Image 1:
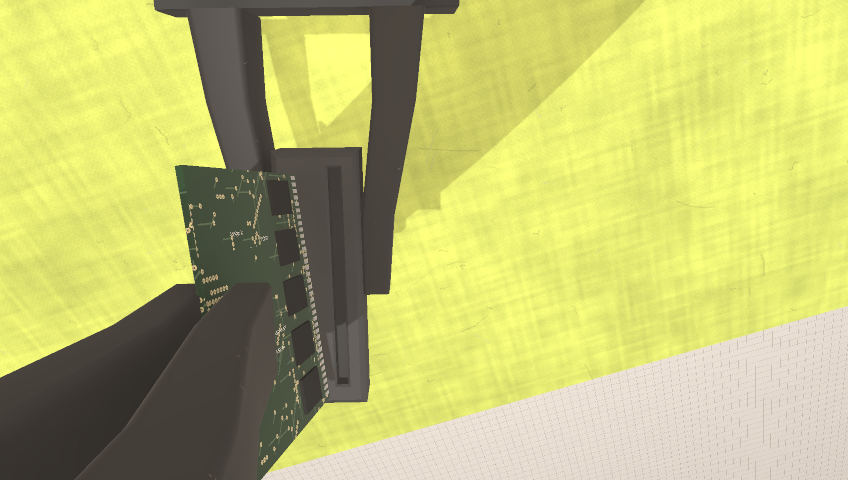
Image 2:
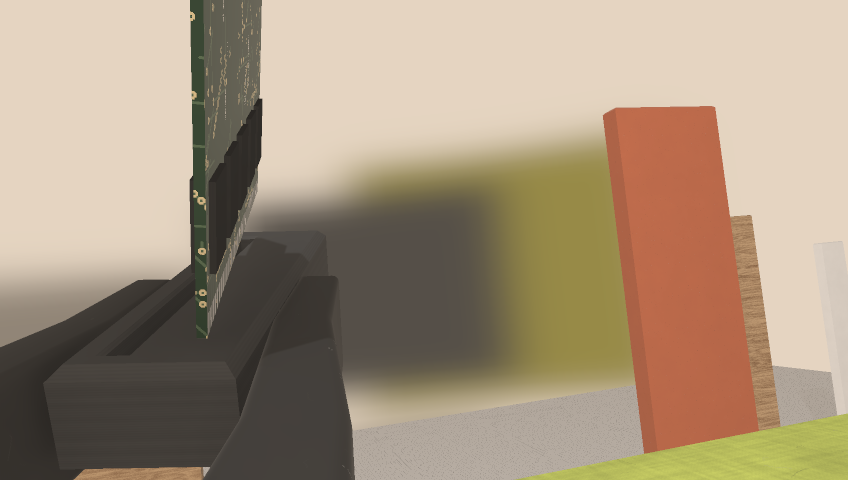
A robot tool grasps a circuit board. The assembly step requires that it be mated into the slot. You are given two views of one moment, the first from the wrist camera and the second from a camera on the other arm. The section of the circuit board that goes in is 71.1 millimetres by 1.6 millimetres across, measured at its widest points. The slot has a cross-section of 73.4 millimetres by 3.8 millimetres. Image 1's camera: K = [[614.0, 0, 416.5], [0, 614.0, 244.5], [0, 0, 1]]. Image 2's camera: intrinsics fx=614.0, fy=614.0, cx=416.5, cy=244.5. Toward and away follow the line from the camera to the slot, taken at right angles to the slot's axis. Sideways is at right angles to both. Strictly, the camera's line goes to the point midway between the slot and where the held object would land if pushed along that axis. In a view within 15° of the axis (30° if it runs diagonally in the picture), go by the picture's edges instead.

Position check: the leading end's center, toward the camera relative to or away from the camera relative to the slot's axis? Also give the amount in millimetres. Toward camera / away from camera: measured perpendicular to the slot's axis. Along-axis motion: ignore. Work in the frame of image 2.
Toward, 3 mm
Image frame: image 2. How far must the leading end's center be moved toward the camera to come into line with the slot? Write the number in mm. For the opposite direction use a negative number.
-3
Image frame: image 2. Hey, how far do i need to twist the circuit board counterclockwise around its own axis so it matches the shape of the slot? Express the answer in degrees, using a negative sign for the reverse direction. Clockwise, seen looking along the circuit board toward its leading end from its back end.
-8.1
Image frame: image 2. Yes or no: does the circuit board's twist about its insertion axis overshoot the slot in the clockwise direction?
No
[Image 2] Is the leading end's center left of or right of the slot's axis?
Right
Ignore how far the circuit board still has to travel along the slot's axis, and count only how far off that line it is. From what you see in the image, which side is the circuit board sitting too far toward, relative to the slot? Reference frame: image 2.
The right
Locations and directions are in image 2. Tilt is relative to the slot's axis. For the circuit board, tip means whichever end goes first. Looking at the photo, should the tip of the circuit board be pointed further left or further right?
It should be pointed further right.
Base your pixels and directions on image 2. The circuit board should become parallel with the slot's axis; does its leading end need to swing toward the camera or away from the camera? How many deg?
Toward, 10.3°
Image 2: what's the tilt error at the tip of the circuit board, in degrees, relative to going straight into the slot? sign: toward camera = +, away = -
-10.3°
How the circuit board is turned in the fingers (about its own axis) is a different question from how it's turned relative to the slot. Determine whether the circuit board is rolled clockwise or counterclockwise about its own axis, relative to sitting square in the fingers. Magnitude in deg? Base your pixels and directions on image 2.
Counterclockwise, 7.5°
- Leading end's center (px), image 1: (310,287)
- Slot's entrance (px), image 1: (338,280)
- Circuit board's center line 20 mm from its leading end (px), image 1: (288,298)
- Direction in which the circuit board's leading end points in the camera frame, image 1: [0.13, -0.08, 0.99]
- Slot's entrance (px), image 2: (199,279)
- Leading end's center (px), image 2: (234,246)
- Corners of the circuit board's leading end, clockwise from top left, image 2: (250,192), (256,193), (209,334), (198,334)
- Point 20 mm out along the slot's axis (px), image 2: (188,183)
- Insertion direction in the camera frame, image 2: [0.02, 0.97, 0.25]
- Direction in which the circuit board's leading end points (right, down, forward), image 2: [-0.12, 0.92, 0.38]
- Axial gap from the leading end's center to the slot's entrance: 7 mm
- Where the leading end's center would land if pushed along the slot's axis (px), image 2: (238,278)
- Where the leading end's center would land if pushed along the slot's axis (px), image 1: (313,281)
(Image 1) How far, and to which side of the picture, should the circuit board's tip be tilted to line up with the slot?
11.0° to the left
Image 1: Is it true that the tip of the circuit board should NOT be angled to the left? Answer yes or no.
no
